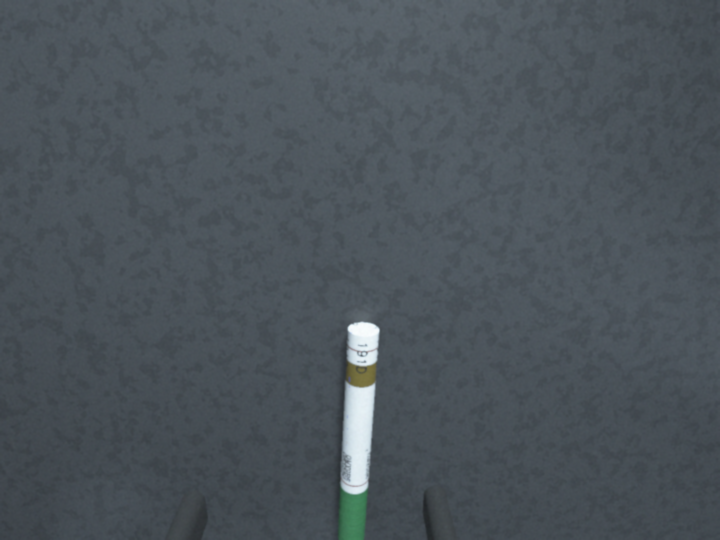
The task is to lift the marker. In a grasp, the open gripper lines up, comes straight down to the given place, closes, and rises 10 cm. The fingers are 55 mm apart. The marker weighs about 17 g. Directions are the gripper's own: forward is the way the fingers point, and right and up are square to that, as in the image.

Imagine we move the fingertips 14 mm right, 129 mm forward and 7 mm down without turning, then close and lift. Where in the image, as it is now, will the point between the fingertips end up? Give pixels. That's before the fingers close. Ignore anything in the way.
(359, 316)

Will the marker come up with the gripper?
No.
